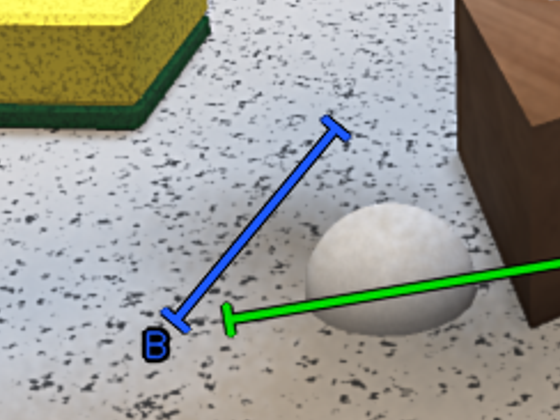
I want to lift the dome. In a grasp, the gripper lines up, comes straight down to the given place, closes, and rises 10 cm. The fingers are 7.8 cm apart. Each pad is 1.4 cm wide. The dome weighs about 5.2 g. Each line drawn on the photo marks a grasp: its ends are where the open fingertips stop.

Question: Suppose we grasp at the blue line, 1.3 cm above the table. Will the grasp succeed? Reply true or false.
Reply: false
